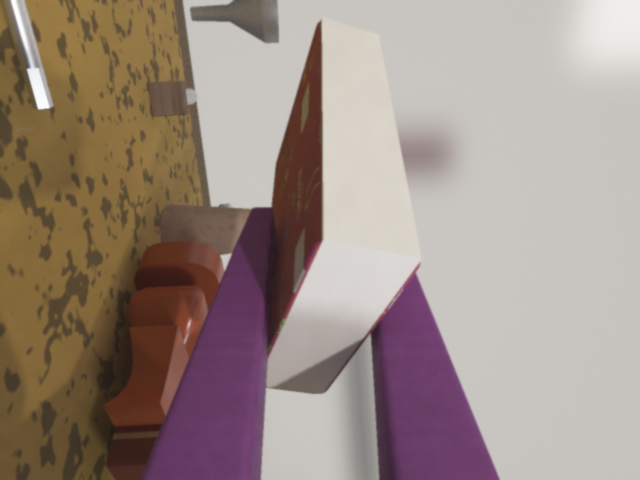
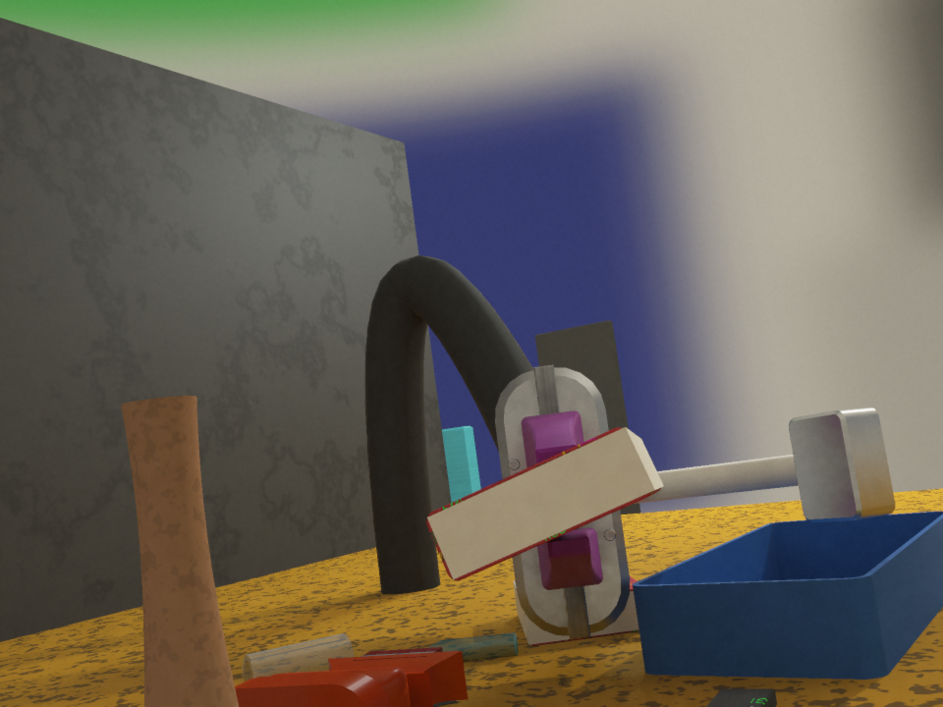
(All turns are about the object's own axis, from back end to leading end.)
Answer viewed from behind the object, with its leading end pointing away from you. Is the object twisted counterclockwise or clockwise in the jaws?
Clockwise

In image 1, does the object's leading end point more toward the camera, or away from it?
Away

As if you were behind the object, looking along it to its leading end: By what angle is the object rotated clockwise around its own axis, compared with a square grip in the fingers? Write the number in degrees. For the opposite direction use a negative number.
17

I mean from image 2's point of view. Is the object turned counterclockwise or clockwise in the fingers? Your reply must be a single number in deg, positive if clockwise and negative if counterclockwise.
-17

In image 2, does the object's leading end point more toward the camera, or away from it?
Toward
